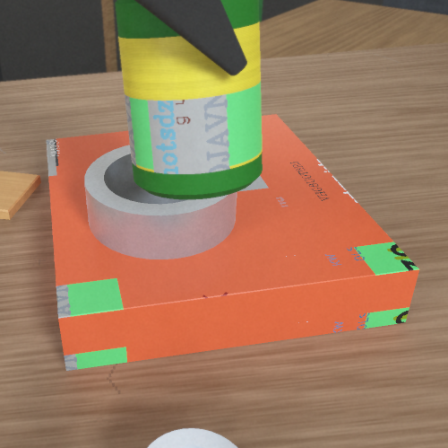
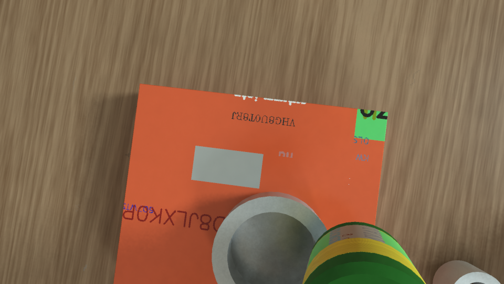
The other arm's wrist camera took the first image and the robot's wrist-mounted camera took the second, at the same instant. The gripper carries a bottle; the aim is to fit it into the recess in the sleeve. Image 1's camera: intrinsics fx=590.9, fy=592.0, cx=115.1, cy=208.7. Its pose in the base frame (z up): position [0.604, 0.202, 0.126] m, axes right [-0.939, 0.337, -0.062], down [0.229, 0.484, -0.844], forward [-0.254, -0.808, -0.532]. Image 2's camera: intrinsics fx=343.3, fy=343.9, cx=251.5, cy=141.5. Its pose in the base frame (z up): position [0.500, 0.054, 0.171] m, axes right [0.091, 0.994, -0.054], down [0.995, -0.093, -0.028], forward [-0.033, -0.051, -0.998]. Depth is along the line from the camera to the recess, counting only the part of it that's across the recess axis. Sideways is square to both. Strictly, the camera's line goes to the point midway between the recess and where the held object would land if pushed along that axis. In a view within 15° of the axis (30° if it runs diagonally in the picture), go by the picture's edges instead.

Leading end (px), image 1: [197, 179]
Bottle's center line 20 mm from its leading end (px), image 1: [192, 103]
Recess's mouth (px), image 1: [160, 174]
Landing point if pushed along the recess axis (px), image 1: [196, 222]
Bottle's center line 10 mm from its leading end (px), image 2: [359, 279]
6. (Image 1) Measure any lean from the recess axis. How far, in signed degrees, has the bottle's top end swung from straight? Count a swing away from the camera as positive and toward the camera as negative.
+10°
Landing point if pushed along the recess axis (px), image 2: [348, 256]
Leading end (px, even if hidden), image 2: [357, 268]
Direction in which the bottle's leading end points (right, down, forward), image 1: [0.11, 0.92, 0.36]
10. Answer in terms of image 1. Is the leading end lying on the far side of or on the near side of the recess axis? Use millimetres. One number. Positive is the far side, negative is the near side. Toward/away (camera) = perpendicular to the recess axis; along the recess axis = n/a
-27.4
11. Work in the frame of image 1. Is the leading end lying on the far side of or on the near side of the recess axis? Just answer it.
Near side
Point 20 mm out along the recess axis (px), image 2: [272, 276]
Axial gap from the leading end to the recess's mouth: 13.5 mm
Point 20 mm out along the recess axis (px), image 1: [158, 114]
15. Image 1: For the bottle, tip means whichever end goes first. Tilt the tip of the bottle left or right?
Left
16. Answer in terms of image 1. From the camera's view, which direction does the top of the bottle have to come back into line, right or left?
Right
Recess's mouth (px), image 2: [272, 257]
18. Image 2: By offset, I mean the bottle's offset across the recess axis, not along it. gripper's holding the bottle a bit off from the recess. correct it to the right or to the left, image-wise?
to the left
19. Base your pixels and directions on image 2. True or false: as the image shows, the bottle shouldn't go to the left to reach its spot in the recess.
False
